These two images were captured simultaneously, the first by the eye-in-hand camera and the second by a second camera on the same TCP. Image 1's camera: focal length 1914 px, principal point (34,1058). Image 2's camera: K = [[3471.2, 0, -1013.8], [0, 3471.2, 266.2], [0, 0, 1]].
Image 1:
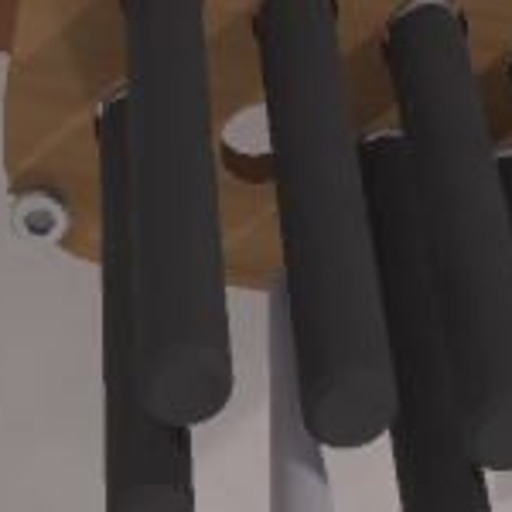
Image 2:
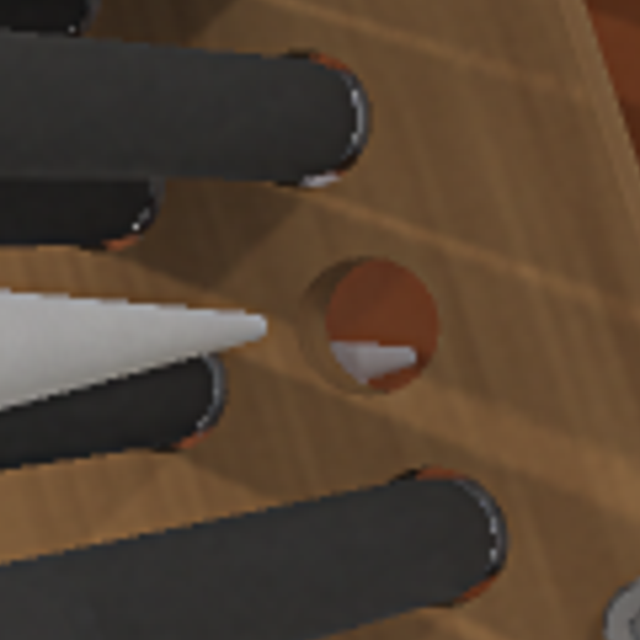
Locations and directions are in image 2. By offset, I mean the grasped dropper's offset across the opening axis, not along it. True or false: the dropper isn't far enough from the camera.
True
